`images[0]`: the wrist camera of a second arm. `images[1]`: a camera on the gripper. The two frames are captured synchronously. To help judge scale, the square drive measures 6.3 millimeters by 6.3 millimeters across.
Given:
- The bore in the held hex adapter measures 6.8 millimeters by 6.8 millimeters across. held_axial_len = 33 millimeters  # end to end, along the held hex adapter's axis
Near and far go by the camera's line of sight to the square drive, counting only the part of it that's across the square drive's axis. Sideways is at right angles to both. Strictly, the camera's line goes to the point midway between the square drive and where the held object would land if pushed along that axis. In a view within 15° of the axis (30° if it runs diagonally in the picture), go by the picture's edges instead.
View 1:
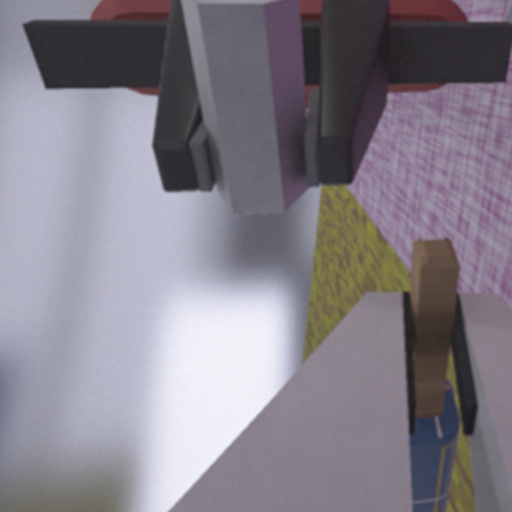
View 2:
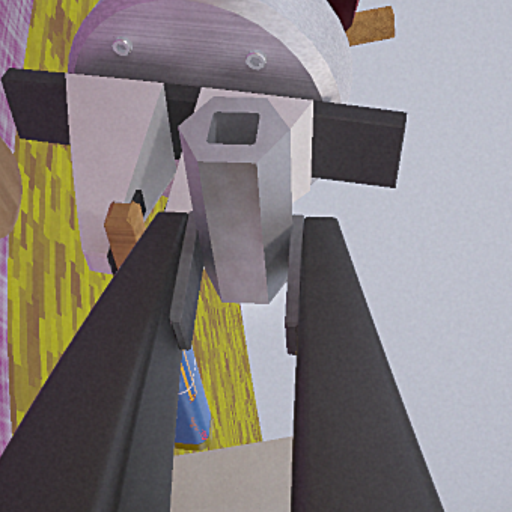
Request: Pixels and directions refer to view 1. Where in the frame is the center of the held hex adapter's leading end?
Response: [264, 190]

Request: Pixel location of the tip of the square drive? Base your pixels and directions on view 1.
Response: [436, 247]

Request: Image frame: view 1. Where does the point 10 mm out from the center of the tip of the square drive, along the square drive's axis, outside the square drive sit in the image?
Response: [440, 193]

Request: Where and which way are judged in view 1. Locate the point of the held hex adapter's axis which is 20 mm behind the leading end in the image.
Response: [251, 80]

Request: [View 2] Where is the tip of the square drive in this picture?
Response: [120, 210]

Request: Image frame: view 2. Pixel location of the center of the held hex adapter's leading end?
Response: [249, 271]

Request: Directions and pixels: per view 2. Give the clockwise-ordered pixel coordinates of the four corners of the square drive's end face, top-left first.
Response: [111, 199], [135, 200], [130, 220], [105, 219]

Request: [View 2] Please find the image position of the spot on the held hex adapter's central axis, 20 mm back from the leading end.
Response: [239, 191]

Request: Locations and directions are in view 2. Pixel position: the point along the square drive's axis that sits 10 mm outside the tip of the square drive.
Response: [110, 172]

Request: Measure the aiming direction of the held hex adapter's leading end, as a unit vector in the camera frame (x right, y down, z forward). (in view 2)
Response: [-0.10, 0.70, 0.71]

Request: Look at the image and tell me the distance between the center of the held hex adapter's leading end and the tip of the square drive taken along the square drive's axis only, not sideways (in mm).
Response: 2.1

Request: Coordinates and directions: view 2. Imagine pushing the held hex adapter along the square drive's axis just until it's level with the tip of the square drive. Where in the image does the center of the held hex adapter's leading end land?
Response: [249, 279]

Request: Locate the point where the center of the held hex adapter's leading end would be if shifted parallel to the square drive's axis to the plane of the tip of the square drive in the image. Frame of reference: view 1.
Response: [266, 200]

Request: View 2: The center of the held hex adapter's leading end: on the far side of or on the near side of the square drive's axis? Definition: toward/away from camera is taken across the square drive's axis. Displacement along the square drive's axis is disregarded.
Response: near side

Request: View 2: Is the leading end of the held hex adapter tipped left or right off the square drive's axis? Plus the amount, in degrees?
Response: 1° right

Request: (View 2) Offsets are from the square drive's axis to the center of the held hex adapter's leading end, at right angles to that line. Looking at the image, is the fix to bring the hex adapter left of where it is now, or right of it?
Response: The fix is to bring it left.

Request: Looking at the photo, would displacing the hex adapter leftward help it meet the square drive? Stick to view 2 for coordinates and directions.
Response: Yes

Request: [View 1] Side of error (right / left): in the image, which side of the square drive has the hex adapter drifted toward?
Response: Left

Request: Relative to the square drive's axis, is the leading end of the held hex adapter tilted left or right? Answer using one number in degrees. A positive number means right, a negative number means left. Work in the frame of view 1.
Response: -1
